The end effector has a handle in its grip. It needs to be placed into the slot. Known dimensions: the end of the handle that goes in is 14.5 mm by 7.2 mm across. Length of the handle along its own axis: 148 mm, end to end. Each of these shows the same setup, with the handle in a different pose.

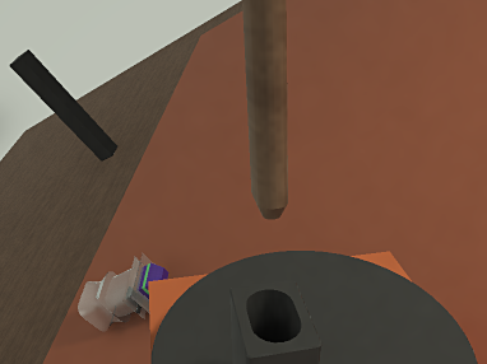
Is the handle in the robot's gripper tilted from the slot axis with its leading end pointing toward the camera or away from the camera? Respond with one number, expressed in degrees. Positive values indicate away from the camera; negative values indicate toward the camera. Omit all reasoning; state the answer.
-7
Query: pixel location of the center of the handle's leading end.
(269, 212)
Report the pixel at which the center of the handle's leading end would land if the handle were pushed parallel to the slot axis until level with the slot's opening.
(267, 298)
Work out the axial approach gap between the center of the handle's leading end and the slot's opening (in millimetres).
28.3 mm

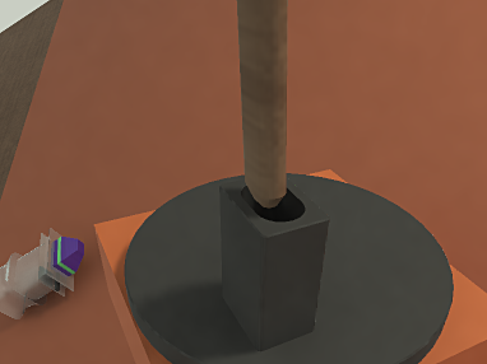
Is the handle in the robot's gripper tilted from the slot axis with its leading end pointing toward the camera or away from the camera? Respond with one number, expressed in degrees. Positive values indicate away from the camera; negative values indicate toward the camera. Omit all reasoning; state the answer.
-3
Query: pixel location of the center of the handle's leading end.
(265, 200)
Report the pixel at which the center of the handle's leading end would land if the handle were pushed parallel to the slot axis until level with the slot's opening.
(265, 202)
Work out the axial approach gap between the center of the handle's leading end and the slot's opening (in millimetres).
0.7 mm

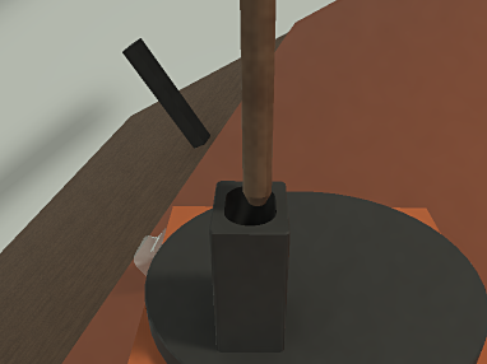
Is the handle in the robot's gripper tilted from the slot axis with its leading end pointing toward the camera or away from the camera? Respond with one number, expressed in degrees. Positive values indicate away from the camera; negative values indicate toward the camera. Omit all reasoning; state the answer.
0
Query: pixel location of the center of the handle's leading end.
(257, 197)
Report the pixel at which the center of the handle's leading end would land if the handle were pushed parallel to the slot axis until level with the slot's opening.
(257, 202)
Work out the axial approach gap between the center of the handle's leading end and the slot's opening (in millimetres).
1.4 mm
